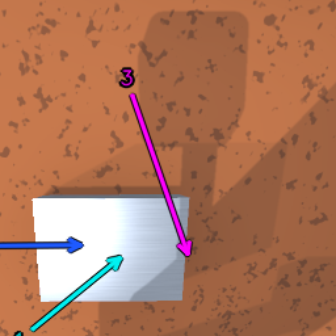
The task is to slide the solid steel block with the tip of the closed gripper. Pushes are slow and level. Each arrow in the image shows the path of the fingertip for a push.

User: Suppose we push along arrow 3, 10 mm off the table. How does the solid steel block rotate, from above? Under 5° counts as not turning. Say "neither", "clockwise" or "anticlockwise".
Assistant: clockwise
